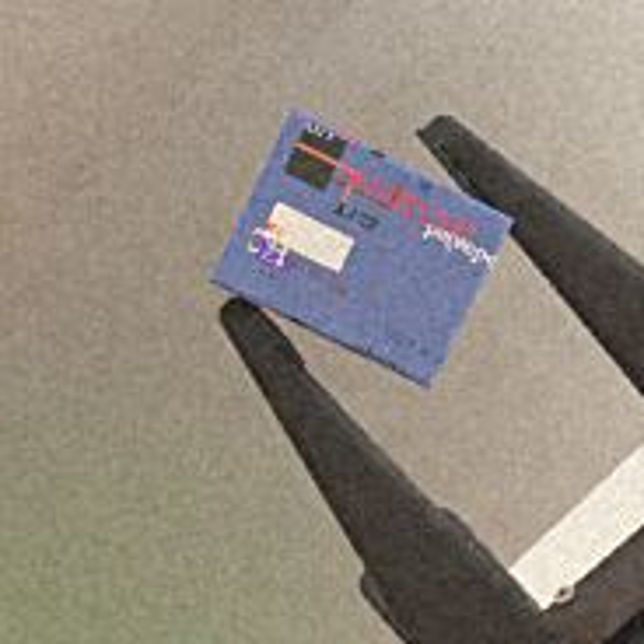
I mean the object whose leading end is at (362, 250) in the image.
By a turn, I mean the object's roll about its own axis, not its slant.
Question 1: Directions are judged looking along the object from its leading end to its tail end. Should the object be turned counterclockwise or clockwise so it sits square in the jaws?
clockwise
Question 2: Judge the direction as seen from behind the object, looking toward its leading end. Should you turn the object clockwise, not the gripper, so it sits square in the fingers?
no
